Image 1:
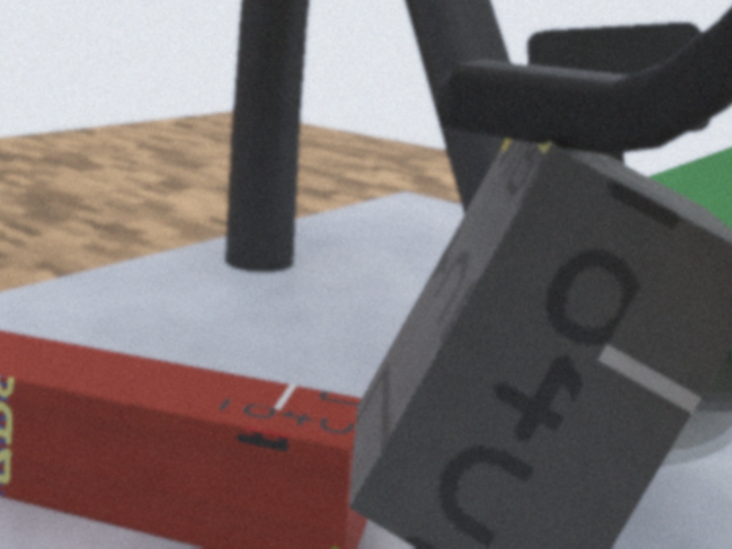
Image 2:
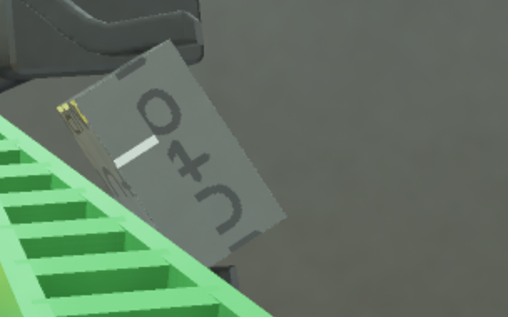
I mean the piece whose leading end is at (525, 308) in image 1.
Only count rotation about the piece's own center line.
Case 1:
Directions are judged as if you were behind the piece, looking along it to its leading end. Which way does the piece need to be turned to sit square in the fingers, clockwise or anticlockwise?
Anticlockwise
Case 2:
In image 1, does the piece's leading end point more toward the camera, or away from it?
Away
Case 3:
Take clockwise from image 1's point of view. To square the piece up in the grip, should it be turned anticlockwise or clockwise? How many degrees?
Anticlockwise, 26°
